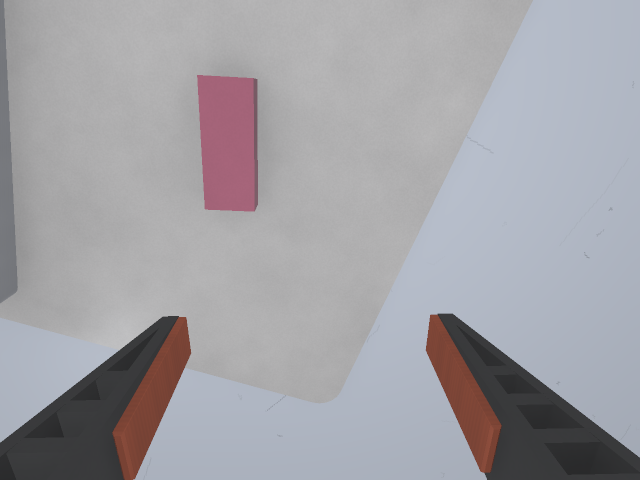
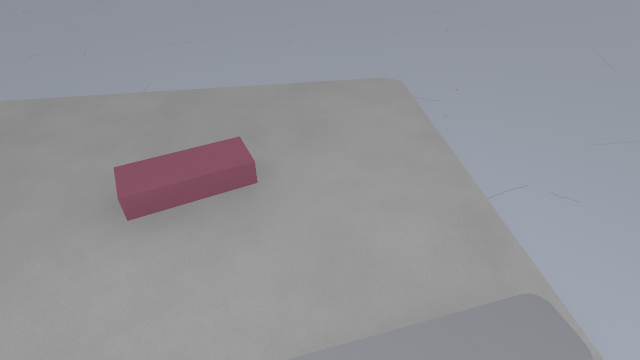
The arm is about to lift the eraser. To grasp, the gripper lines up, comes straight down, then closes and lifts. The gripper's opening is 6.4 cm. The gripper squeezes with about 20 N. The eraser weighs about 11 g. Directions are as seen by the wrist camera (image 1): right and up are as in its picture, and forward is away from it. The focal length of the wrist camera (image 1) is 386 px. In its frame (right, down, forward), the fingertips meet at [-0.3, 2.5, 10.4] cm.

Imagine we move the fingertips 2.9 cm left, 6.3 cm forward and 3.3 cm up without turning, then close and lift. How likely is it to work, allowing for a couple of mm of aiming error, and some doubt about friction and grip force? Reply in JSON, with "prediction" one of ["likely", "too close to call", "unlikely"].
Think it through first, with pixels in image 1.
Open fingertips: [171, 222] and [320, 222]
Their height above the table: 1.6 cm
Way in: clear.
Between the pads: nothing. They close 0.4 cm short of it.
Answer: {"prediction": "unlikely"}
